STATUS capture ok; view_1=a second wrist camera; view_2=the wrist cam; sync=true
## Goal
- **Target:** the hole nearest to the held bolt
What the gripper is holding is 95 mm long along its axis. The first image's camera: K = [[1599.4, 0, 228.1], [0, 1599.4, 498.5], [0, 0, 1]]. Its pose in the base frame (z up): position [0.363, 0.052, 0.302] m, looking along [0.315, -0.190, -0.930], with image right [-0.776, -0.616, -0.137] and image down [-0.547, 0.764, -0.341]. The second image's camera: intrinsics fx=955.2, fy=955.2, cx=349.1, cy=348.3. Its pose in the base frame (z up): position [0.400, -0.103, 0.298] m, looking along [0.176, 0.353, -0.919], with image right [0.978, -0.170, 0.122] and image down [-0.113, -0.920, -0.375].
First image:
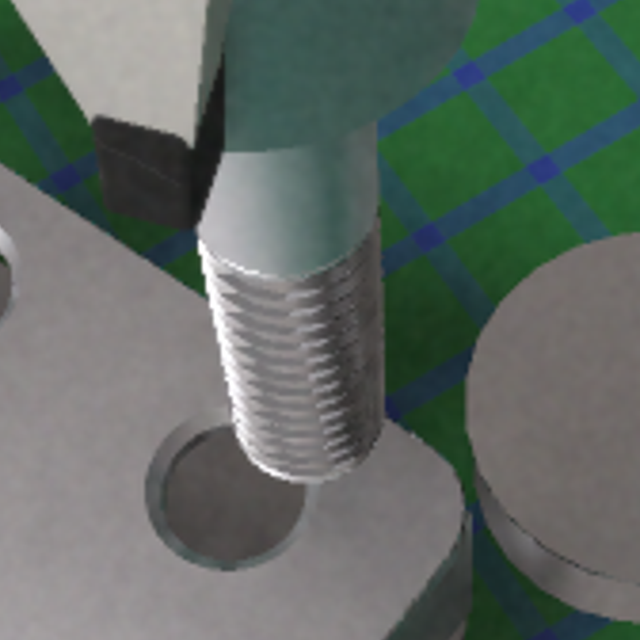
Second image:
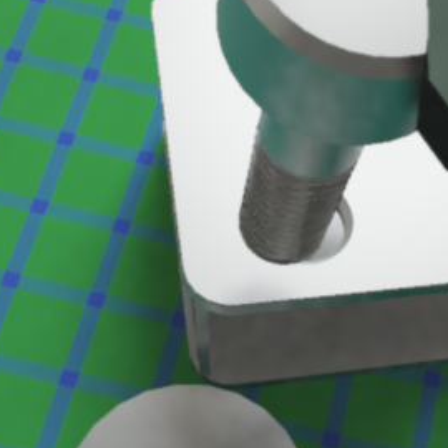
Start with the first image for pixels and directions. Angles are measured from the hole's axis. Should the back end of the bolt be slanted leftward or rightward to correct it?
It should be slanted leftward.
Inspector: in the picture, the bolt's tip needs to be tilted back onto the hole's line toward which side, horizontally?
Right
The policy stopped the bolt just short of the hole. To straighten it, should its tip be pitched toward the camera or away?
Its tip should be pitched away from the camera.
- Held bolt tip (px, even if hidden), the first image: (308, 418)
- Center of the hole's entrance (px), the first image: (231, 486)
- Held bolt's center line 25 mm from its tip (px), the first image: (296, 308)
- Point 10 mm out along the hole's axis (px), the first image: (221, 460)
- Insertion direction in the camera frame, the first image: [0.14, 0.34, 0.93]
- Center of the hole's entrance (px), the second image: (303, 219)
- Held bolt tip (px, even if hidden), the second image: (281, 225)
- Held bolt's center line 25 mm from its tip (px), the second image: (297, 176)
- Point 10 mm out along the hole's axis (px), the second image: (307, 198)
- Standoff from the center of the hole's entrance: 15.8 mm
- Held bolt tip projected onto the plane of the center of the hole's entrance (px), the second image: (277, 258)
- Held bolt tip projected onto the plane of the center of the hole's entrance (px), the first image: (319, 463)
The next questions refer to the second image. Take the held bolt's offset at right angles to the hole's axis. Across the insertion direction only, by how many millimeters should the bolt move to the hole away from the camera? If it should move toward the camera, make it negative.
+11.5 mm
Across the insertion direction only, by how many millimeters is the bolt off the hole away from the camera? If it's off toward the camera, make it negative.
-11.5 mm
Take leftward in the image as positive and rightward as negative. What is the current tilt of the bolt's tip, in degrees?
5°
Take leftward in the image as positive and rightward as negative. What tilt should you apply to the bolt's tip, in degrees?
-5°
